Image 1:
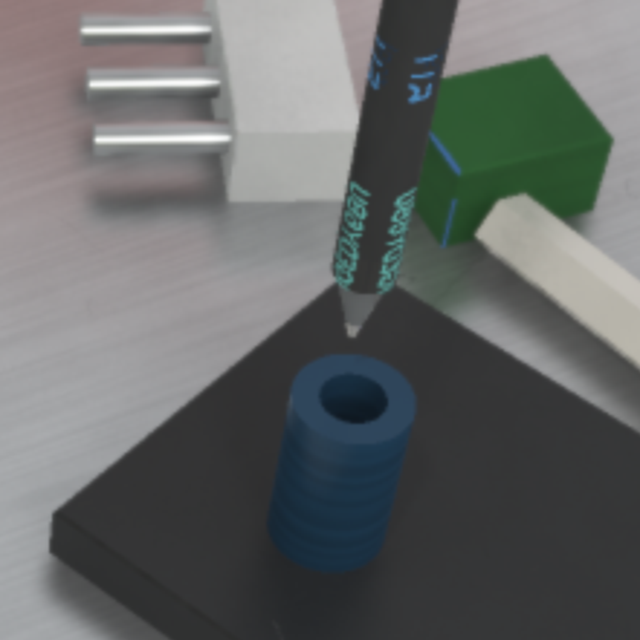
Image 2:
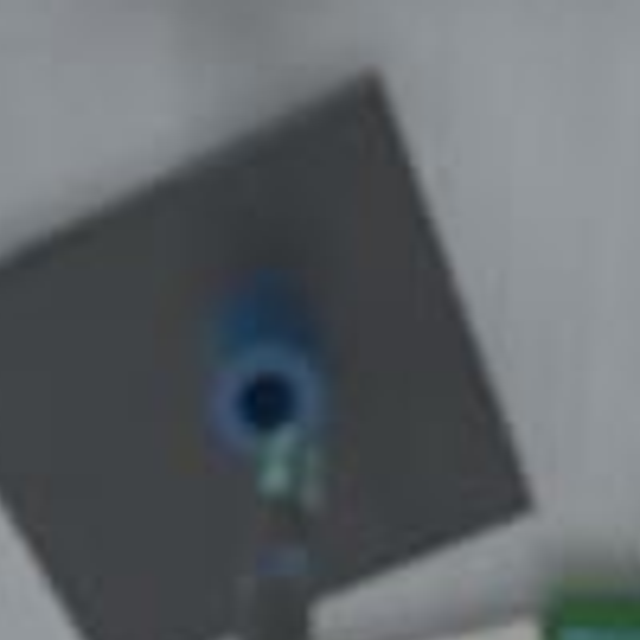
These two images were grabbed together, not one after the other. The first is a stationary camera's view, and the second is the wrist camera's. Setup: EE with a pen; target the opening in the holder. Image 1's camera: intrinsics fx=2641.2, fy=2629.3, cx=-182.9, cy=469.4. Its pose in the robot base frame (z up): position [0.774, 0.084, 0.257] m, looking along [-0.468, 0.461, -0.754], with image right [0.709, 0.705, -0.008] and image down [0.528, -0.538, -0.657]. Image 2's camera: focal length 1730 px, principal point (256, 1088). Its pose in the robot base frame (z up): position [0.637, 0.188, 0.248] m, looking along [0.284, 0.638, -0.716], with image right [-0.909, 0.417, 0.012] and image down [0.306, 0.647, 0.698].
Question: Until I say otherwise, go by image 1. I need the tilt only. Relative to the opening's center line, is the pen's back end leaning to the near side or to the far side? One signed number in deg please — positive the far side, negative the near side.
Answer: -4
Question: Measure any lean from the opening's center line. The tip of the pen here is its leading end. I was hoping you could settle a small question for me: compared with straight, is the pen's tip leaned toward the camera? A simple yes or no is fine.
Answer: No
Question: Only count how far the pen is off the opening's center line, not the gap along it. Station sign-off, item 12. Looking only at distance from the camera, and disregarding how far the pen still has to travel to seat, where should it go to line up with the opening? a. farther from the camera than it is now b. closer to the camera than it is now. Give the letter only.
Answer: b
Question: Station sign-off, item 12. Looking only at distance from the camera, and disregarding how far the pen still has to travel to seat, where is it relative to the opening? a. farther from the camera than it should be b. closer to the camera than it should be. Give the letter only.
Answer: a
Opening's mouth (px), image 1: (353, 398)
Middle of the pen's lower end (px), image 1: (351, 335)
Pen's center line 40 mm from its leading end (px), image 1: (403, 81)
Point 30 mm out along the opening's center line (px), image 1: (394, 209)
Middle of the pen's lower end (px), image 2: (289, 429)
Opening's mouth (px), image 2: (267, 403)
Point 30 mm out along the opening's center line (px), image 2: (272, 513)
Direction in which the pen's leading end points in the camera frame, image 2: [0.04, -0.67, 0.74]
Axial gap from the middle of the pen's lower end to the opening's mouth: 8 mm
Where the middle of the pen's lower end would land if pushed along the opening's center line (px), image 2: (288, 402)
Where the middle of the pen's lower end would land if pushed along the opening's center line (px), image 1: (341, 383)
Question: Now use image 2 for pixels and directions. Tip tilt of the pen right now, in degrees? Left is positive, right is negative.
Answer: -3°
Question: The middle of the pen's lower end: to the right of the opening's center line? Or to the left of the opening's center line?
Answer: Right
